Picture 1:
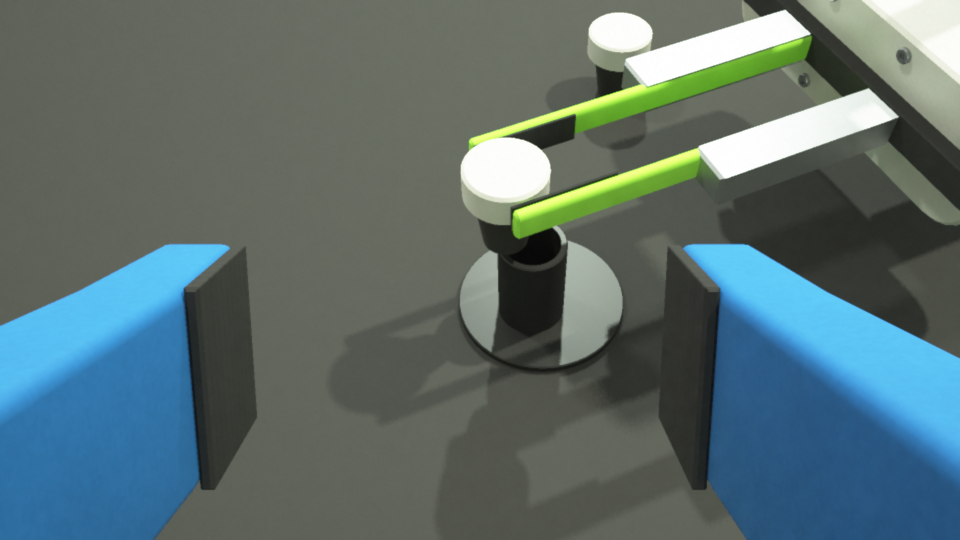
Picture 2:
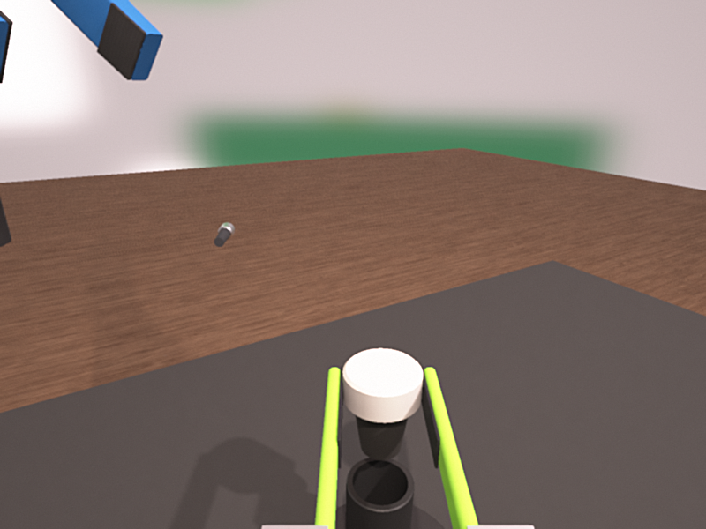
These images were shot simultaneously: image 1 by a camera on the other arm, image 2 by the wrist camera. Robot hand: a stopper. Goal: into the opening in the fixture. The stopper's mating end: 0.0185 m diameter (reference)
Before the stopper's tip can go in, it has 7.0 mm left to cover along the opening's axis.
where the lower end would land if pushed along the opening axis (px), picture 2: [379, 460]
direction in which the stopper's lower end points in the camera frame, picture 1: [0.02, 0.61, 0.79]
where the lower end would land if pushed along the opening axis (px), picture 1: [505, 251]
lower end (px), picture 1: [505, 237]

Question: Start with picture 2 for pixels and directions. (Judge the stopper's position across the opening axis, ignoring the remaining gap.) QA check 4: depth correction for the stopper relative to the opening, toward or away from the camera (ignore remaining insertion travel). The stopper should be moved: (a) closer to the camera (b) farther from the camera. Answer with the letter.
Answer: a

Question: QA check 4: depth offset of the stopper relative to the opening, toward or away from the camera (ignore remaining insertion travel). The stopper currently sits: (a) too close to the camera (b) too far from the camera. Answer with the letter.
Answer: b
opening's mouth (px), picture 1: [532, 243]

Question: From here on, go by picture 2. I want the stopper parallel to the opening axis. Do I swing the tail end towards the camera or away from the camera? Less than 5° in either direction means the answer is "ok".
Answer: ok
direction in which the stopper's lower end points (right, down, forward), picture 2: [0.00, 0.93, 0.37]
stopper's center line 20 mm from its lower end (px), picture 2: [381, 397]
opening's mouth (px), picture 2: [380, 481]

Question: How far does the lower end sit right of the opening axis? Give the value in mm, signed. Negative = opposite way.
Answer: 0
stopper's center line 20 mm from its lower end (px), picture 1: [505, 194]
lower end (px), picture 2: [380, 444]
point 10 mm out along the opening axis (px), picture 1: [533, 222]

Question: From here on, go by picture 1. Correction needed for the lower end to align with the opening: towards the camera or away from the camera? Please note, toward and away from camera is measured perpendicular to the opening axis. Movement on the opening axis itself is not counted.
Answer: away

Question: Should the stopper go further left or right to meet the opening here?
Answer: right

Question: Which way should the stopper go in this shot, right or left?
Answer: It should go right.
